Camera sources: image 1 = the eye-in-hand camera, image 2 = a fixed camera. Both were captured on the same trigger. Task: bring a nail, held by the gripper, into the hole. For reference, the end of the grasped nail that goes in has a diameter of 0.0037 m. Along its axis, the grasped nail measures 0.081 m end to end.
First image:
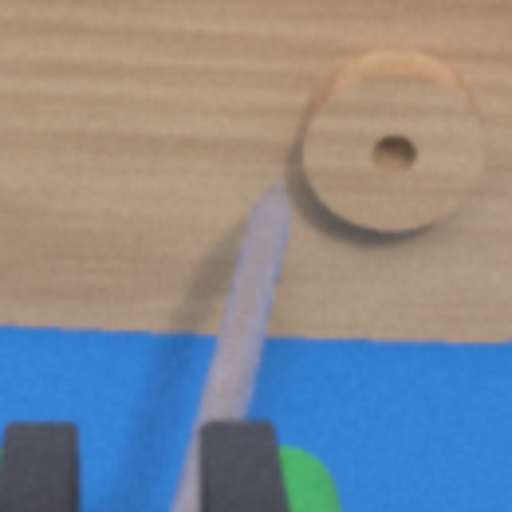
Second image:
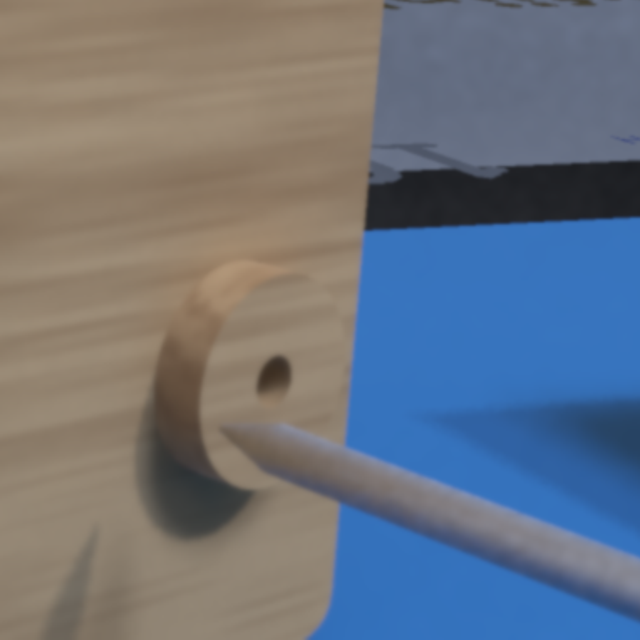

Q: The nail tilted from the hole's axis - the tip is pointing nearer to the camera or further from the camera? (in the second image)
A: Further
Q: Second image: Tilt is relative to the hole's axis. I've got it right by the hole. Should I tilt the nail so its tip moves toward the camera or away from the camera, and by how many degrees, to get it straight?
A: Tip toward the camera, 6°
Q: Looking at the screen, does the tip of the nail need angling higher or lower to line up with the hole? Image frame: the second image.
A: Lower
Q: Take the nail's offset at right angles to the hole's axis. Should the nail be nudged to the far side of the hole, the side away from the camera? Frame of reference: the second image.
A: Yes
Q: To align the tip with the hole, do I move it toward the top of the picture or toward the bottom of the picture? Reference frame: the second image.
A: Up
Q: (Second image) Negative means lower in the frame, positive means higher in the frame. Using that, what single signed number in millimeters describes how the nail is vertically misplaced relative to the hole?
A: -4.5 mm
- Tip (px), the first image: (279, 181)
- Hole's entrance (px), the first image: (394, 154)
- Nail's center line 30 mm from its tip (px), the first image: (229, 382)
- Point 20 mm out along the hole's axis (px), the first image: (401, 278)
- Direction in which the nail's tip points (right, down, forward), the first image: [0.18, -0.47, 0.87]
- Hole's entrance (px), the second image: (274, 381)
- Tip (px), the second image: (221, 428)
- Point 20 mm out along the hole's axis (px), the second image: (487, 448)
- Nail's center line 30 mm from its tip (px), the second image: (536, 550)
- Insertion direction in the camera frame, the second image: [-0.68, -0.18, 0.71]
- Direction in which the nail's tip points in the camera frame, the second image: [-0.60, -0.19, 0.78]
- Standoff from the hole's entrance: 4.1 mm
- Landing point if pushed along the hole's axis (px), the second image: (180, 414)
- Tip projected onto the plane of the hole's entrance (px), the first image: (280, 158)
